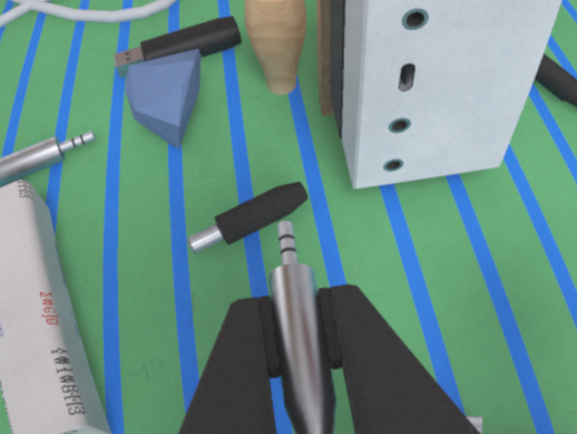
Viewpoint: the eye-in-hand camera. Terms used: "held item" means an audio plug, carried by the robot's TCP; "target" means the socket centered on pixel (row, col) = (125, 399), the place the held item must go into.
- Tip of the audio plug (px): [284, 223]
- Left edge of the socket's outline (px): [391, 127]
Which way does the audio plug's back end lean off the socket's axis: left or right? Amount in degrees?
Right, 1°
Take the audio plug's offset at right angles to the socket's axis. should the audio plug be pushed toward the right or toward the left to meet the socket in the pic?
toward the right
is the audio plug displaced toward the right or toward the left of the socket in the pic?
toward the left
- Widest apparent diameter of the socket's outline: 16 px
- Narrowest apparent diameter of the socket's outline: 10 px
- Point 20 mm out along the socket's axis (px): [419, 187]
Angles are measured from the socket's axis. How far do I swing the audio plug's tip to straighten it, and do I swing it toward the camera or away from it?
7°, toward the camera
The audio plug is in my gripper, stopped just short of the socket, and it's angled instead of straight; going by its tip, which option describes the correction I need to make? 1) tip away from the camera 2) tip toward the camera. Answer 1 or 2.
2
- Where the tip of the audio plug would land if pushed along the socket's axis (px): [272, 136]
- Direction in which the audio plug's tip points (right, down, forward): [-0.15, -0.68, 0.72]
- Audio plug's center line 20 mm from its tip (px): [295, 300]
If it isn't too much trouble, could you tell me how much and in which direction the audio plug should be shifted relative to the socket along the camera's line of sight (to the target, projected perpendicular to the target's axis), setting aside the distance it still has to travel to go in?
7.3 mm away from the camera
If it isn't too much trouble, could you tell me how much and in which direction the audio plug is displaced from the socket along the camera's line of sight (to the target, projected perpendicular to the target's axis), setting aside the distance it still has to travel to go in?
7.3 mm toward the camera
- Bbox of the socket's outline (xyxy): [391, 120, 407, 130]
